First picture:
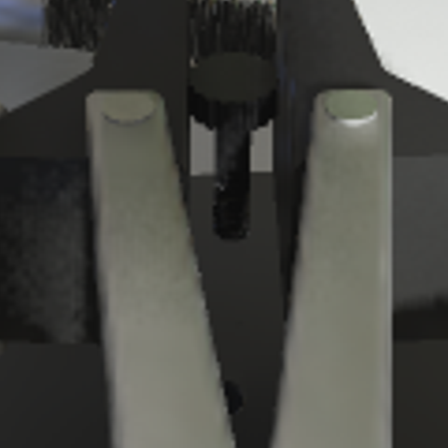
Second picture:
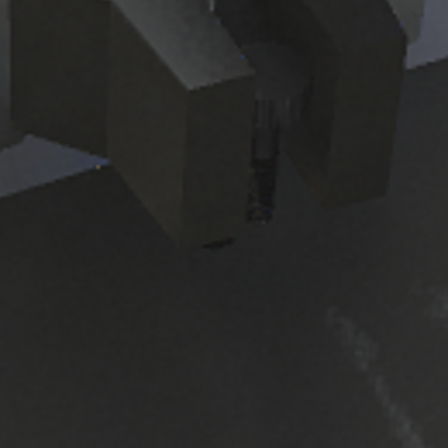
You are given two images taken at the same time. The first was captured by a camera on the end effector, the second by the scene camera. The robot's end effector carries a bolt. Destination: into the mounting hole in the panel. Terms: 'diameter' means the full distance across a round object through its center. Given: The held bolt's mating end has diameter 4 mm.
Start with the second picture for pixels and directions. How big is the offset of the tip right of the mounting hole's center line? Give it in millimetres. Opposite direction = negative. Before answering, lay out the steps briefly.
Tip at [255, 213], mounting hole at [213, 232]
Gap along the axis ≈ 14.5 mm
Pushed straight in, it lands at [247, 304]
Its miss has a component of 38.9 px right
Scale that way ≈ 8.62 px/mm
Offset = 38.9 / 8.62 = 4.5 mm
Answer: 4.5
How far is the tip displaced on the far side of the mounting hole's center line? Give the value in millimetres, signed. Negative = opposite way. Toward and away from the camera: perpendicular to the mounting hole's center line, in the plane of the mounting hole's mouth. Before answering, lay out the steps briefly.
The second picture: tip at [255, 213], mounting hole at [213, 232]
The first picture: tip at [231, 231], mounting hole at [221, 398]
Let g be the gap along the axis, d the offset away from the second picture's camera, and s the offset to the right in the second picture
s ≈ 4.5 mm
In the second picture it looks 2.4 mm out along the axis: 0.71 g + 0.7 d - 0.01 s = 2.4
In the first picture it looks 18.7 mm out along the axis: 0.68 g - 0.66 d + 0.32 s = 18.7
Solving: g = 14.5 mm, d = -11.2 mm
Answer: -11.2
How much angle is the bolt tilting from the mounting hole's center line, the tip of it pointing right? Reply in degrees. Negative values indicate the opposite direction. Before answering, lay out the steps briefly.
Tip at [255, 213]
20 mm back along its center line: [266, 76]
If it were straight, that would be at [266, 76]
The difference has a component of 0.0 px right
At about 9.64 px/mm, that's 0.0 / 9.64 = 0.0 mm
Its rear end leans asin(0.0 / 20) = 0° that way
Answer: 0
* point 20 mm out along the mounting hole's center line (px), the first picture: [223, 266]
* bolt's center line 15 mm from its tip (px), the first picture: [233, 122]
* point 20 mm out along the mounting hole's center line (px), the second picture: [222, 106]
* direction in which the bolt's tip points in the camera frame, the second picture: [0.02, 0.73, 0.68]
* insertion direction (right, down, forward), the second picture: [0.02, 0.73, 0.68]
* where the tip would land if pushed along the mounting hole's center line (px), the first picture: [229, 323]
